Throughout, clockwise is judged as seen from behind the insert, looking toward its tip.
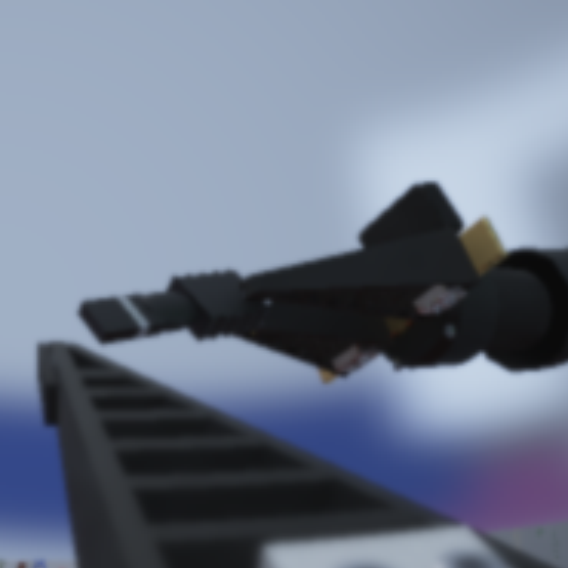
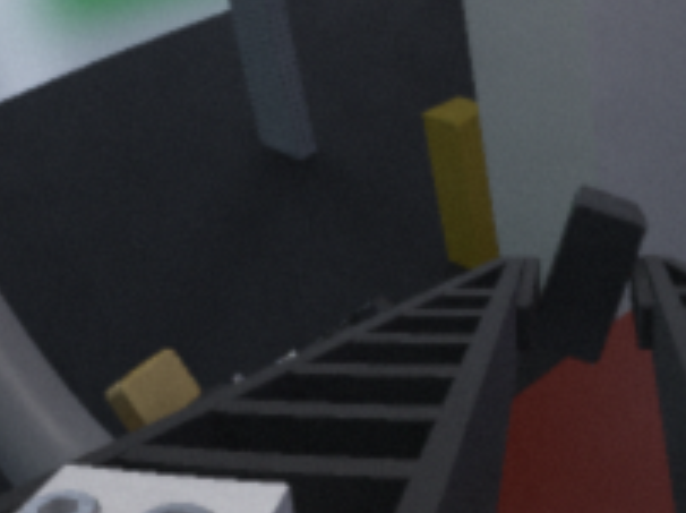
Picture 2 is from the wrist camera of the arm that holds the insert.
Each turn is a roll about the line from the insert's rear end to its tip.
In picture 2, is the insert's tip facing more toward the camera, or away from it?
Away
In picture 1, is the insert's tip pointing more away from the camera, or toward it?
Toward
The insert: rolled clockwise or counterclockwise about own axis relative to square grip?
Clockwise
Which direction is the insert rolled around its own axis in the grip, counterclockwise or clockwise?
Clockwise
